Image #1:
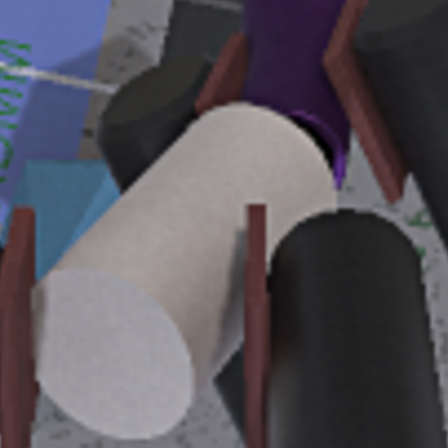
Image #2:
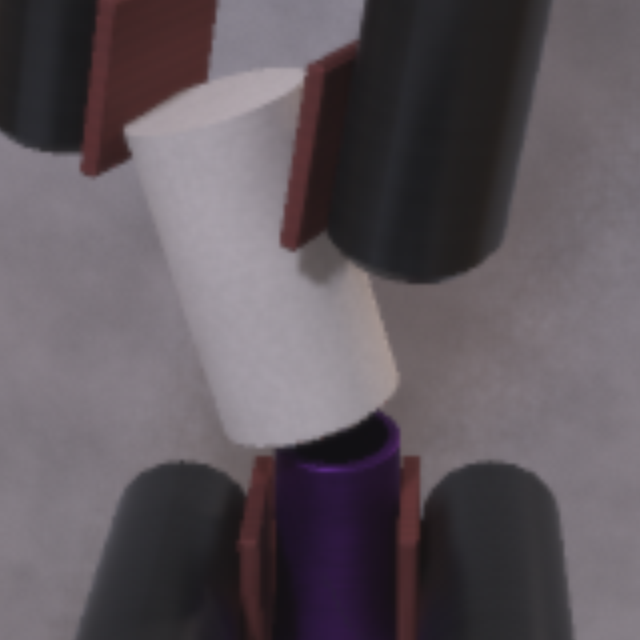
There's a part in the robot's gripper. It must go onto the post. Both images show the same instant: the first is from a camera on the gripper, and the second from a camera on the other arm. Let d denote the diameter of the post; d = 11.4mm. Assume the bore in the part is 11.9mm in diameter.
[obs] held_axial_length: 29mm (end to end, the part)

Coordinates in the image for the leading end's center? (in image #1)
[258, 181]
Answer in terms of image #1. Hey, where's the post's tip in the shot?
[286, 164]
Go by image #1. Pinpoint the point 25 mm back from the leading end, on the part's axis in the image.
[130, 326]
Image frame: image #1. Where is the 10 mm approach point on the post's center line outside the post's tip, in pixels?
[273, 222]
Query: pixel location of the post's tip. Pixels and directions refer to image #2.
[337, 434]
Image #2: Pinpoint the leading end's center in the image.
[312, 405]
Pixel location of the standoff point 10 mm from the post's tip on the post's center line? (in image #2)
[336, 337]
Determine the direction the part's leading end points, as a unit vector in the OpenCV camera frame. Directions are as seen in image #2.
[0.27, 0.92, 0.28]
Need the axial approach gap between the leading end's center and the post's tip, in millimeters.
3 mm
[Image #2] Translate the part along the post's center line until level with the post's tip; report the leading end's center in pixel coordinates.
[312, 430]
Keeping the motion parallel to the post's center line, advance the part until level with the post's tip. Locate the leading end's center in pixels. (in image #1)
[262, 166]
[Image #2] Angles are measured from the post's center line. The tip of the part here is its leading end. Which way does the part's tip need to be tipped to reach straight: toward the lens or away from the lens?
Away from the lens, by 9°.
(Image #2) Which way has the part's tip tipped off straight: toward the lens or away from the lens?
Toward the lens, by 9°.
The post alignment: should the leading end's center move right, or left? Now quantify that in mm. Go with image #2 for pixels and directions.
Right, 2 mm
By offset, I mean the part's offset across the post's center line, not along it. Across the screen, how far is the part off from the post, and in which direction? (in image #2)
2 mm to the left
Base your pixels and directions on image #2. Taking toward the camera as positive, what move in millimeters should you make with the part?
1 mm
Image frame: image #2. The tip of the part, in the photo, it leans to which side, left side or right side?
right
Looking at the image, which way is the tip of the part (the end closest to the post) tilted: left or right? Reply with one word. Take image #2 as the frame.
right
